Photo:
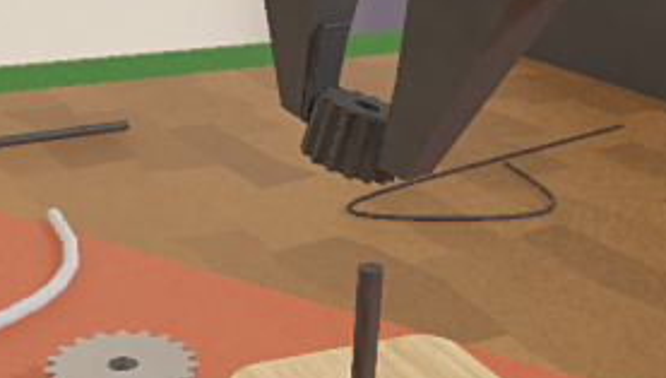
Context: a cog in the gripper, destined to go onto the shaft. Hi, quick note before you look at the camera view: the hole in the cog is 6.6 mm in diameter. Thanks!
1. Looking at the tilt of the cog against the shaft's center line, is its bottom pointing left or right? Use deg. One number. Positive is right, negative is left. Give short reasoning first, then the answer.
Bottom at (347, 163)
10 mm back along its center line: (361, 123)
If it were straight, that would be at (349, 121)
The difference has a component of 11.5 px right
At about 4.35 px/mm, that's 11.5 / 4.35 = 2.6 mm
Its top leans asin(2.6 / 10) = 15° that way, so its bottom points left
=> -15

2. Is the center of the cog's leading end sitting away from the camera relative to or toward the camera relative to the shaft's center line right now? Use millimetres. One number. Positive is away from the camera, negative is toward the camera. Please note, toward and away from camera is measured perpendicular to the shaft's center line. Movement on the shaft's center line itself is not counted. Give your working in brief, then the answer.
Bottom at (347, 163), shaft at (370, 267)
Gap along the axis ≈ 23.1 mm
Pushed straight on, it lands at (342, 255)
Its miss has a component of 10.8 px away from the camera
Scale that way ≈ 1.6 px/mm
Offset = 10.8 / 1.6 = 6.8 mm
=> 6.8

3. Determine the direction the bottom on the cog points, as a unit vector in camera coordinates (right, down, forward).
[-0.30, 0.84, 0.44]

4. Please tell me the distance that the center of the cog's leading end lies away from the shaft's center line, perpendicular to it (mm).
9.7 mm
